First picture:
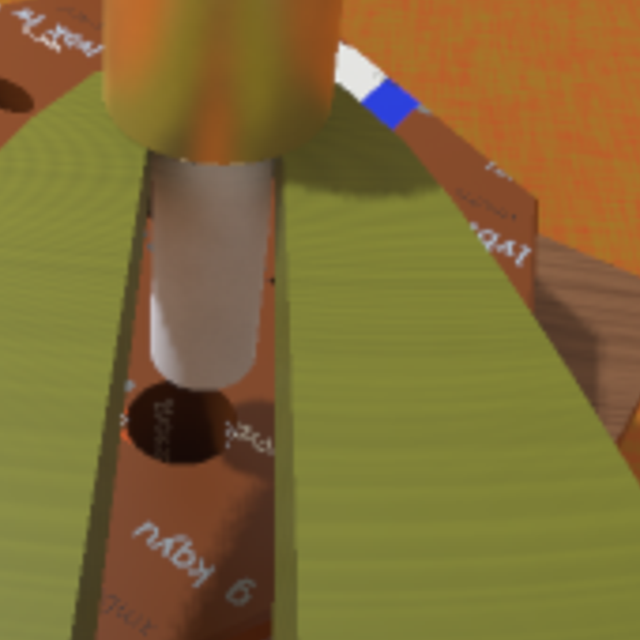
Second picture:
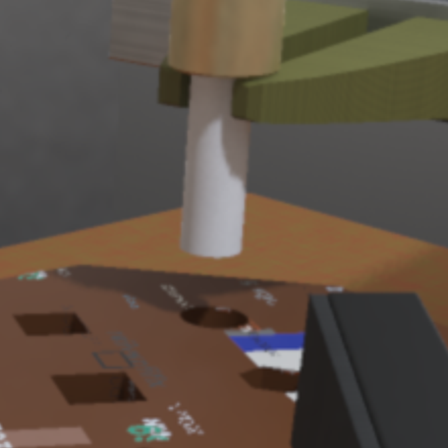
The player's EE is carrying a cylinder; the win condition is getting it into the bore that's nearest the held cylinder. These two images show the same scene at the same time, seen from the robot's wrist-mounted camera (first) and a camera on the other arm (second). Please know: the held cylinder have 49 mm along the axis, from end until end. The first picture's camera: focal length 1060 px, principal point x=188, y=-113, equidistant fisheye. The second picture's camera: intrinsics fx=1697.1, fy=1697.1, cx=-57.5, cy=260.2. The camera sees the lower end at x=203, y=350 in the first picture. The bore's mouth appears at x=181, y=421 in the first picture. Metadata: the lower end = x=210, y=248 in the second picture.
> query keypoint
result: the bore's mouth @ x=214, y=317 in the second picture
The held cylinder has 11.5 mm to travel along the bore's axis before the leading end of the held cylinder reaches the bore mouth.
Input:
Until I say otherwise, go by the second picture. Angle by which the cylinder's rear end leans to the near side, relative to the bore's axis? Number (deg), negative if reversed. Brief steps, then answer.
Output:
If it were straight, the cylinder would be seen about 74° from end-on
It's seen about 74° from end-on
Its rear end leans 74 - 74 = 0°
=> 0
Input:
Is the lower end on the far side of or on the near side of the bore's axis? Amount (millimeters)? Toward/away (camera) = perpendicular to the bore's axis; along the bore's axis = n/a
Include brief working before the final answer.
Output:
The second picture: lower end at x=210, y=248, bore at x=214, y=317
The first picture: lower end at x=203, y=350, bore at x=181, y=421
Let g be the gap along the axis, d the offset away from the second picture's camera, and s the offset to the right in the second picture
s ≈ -1.4 mm
In the second picture it looks 11.2 mm out along the axis: 0.95 g + 0.32 d = 11.2
In the first picture it looks 6.9 mm out along the axis: 0.6 g - 0.68 d - 0.42 s = 6.9
Solving: g = 11.5 mm, d = 0.9 mm
=> Far side, 0.9 mm
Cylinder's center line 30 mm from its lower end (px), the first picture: x=217, y=95
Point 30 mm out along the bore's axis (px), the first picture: x=190, y=205
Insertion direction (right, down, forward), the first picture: [-0.03, 0.91, 0.41]
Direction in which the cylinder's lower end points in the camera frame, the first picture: [-0.03, 0.91, 0.41]
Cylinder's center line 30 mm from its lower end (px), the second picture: x=223, y=66
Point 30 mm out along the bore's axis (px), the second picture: x=227, y=139
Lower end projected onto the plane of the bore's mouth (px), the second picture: x=205, y=314
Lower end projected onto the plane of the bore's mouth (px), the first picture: x=198, y=422
